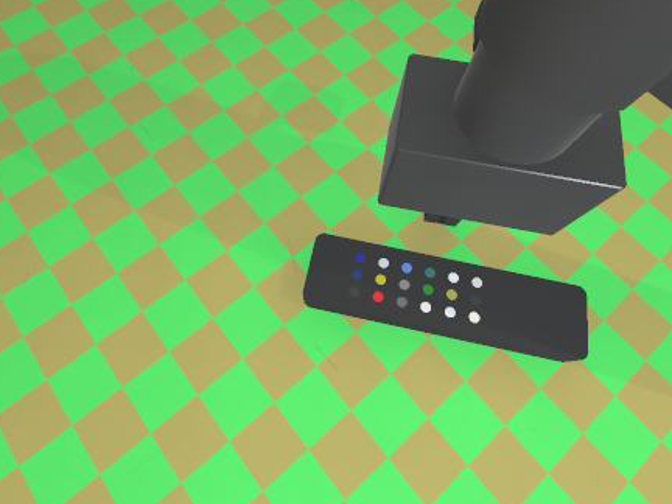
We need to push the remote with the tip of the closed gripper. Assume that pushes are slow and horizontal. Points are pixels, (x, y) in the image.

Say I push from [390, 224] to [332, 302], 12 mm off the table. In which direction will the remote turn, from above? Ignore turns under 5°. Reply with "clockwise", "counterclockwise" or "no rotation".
counterclockwise
